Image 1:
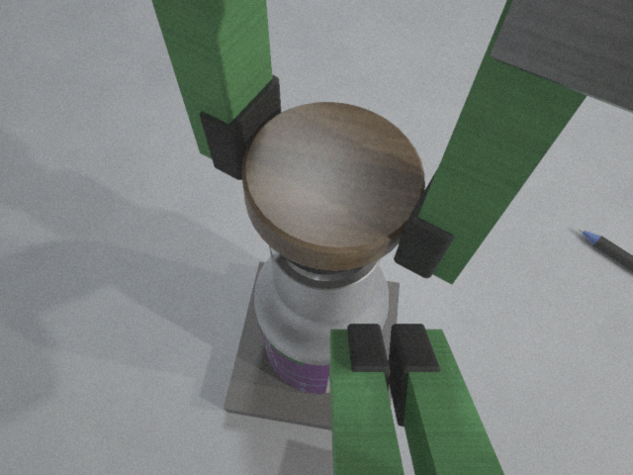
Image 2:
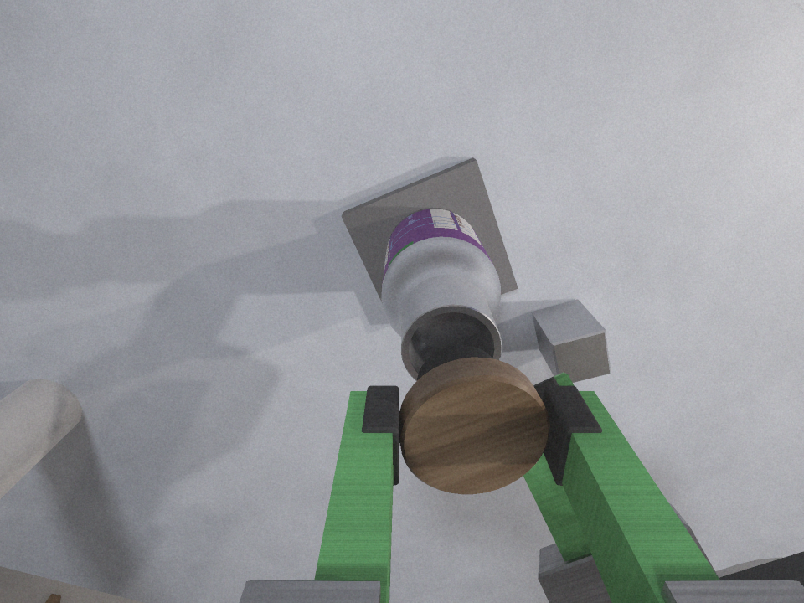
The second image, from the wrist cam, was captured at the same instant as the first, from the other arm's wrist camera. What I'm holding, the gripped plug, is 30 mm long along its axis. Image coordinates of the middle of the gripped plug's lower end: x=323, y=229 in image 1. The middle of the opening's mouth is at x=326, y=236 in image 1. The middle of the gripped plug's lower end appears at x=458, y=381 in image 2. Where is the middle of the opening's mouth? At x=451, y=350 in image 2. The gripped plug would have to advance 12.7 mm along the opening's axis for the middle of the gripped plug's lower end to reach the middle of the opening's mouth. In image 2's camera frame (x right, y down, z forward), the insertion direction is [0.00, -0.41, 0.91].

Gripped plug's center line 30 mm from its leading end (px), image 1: x=334, y=169
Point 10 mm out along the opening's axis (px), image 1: x=327, y=220
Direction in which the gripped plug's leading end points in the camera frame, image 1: [-0.07, 0.46, 0.88]
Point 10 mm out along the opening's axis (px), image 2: x=454, y=365
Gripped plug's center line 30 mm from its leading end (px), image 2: x=476, y=440
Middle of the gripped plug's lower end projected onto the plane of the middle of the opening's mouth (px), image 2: x=454, y=361
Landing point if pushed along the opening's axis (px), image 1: x=322, y=249
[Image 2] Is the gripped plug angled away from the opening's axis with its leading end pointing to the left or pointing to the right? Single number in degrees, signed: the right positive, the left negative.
-3
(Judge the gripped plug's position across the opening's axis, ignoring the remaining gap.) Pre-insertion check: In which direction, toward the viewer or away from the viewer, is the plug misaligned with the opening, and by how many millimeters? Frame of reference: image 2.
Away from the viewer, 5.0 mm
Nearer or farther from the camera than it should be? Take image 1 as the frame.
nearer
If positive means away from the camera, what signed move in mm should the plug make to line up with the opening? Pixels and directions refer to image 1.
+4.9 mm
